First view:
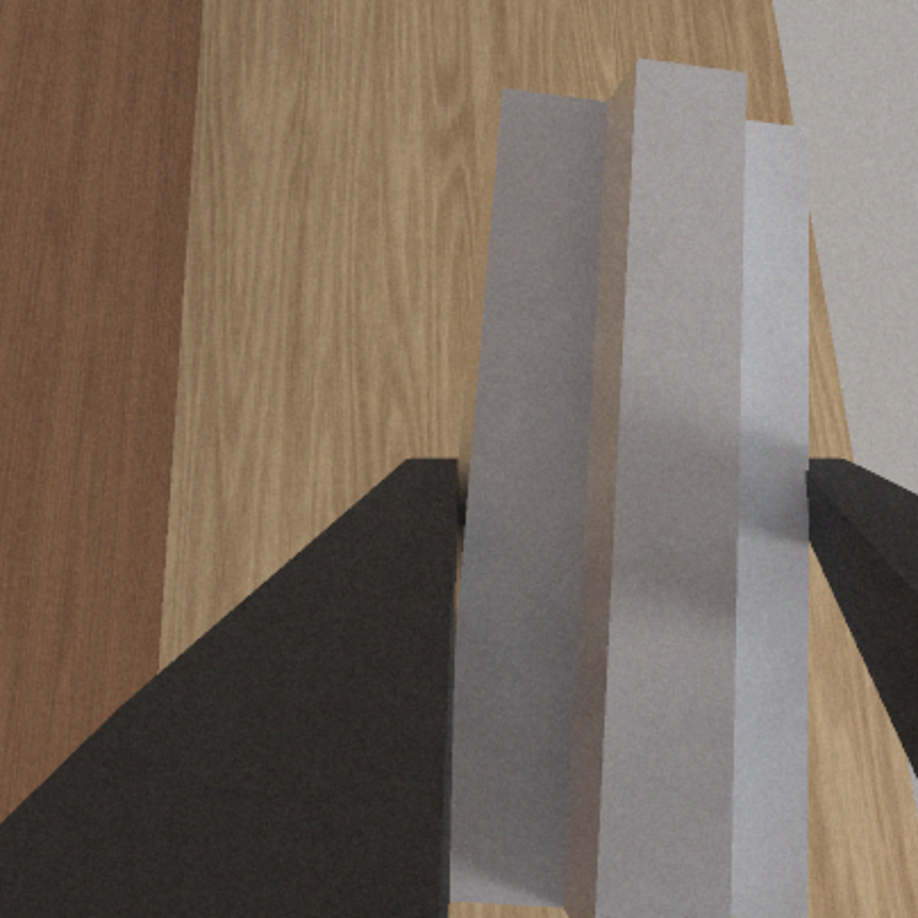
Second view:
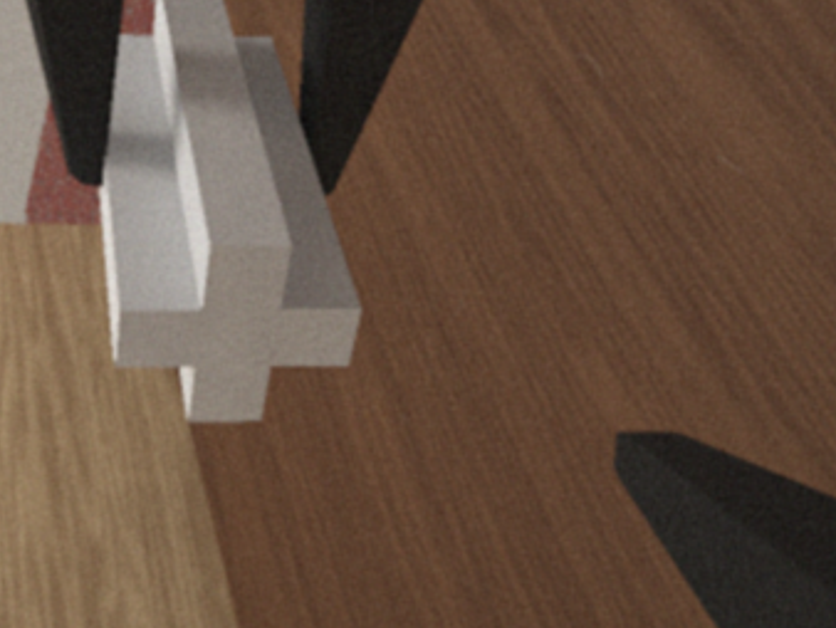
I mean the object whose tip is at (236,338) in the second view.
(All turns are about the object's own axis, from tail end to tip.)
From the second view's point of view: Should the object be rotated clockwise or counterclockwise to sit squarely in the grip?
clockwise
